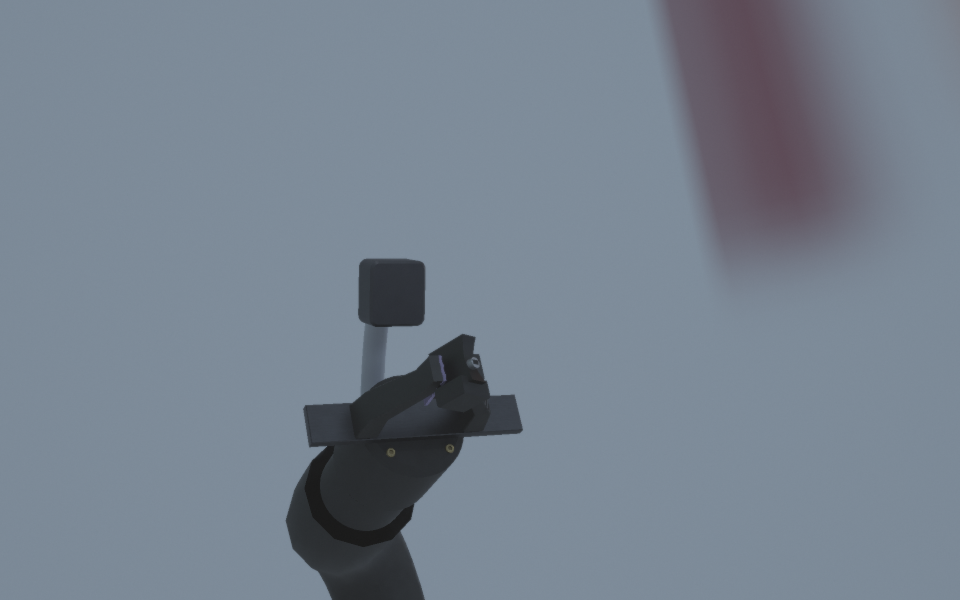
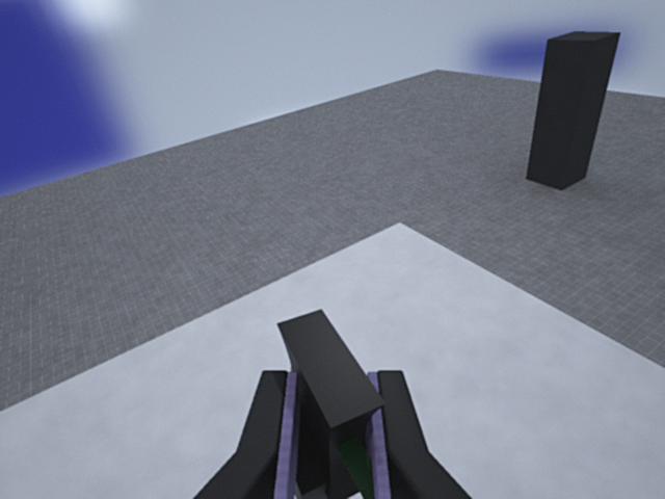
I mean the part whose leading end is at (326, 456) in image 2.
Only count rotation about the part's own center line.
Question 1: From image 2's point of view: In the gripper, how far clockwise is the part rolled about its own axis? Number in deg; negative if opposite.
-26

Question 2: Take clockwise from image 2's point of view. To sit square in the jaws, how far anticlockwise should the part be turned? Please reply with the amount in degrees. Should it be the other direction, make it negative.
-26

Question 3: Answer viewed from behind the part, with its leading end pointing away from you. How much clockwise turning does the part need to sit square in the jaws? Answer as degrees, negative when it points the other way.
26

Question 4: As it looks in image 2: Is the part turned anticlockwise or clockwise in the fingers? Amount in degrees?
26° anticlockwise
